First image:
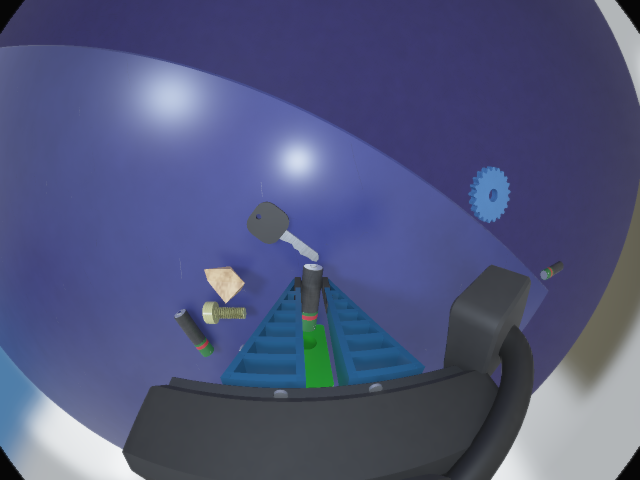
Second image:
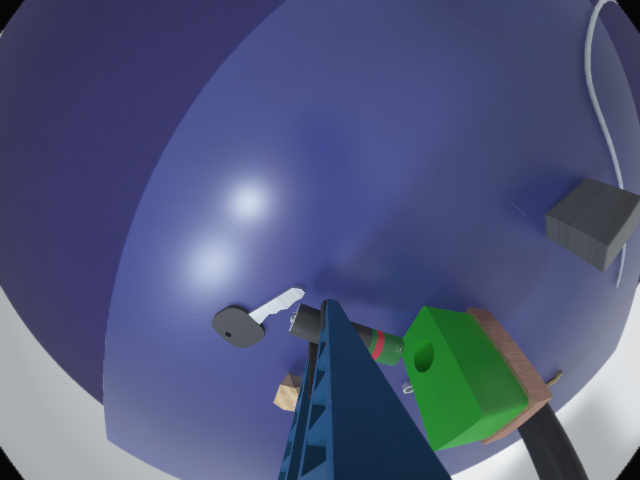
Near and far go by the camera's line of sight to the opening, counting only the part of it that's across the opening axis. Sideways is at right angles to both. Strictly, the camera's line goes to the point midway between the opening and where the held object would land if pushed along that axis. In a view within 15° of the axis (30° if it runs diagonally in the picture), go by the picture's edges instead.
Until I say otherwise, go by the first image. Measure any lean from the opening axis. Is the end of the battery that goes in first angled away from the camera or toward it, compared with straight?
toward

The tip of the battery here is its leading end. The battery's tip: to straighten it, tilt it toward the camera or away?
Away, by 6°.

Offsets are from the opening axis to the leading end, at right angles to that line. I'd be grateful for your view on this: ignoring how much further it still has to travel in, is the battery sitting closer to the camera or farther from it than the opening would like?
farther

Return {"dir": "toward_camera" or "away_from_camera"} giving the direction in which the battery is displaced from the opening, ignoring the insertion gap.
{"dir": "away_from_camera"}

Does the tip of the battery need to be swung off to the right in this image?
Yes.

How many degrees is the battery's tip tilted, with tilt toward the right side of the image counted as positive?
-5°
